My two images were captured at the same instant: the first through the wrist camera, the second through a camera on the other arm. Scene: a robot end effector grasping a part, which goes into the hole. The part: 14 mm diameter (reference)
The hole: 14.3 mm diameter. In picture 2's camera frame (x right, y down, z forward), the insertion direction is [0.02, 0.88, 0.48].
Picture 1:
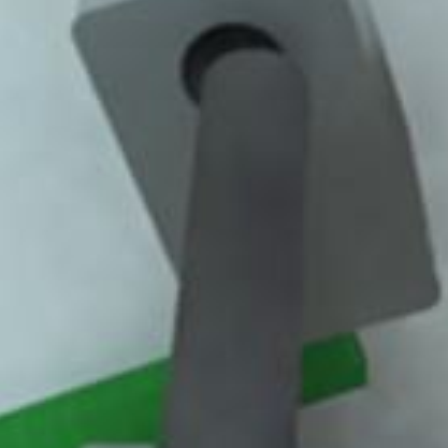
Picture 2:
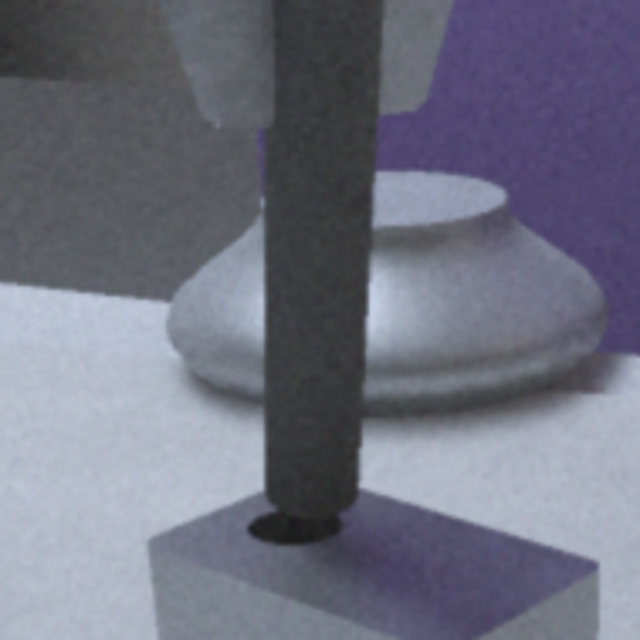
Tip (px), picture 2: [311, 489]
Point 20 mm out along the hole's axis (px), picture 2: [286, 397]
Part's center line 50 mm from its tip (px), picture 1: [230, 410]
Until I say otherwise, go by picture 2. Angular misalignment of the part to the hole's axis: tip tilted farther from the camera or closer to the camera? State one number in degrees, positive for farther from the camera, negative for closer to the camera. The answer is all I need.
15.8
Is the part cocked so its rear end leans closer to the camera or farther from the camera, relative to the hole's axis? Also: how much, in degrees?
Closer, 15.8 degrees
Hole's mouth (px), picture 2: [295, 526]
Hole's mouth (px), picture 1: [234, 72]
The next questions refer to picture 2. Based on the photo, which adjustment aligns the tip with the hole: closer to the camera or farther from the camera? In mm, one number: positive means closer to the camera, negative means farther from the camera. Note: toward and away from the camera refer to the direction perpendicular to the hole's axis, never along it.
1.1
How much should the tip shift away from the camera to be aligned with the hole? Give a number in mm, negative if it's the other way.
-1.1
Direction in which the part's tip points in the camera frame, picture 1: [0.06, -0.73, 0.68]
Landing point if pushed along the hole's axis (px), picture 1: [256, 74]
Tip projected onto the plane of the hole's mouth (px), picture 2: [313, 522]
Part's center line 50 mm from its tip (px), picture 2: [319, 175]
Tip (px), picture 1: [256, 91]
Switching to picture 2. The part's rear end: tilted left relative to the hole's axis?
No
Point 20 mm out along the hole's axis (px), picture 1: [232, 143]
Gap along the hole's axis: 5.3 mm
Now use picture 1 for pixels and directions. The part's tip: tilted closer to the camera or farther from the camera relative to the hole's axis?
Closer
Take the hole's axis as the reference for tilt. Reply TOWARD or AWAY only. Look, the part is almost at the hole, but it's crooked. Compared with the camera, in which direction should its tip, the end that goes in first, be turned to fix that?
AWAY
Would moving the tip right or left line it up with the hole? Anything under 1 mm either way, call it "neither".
Left
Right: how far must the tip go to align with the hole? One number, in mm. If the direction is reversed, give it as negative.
-2.9
